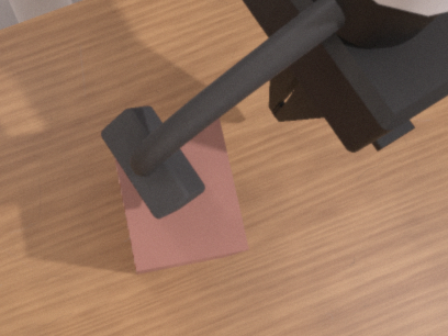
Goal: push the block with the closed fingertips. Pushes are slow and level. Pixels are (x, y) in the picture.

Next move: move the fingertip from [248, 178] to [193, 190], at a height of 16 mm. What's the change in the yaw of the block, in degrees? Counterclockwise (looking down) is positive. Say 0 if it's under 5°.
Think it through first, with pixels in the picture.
In the picture, it goes mostly left.
The center of mass is at [173, 202]. Projected to the push's height, it's at [171, 208].
The push's line passes above the center of mass.
Pushing left, above the center of mass, turns it counterclockwise.
Answer: 21
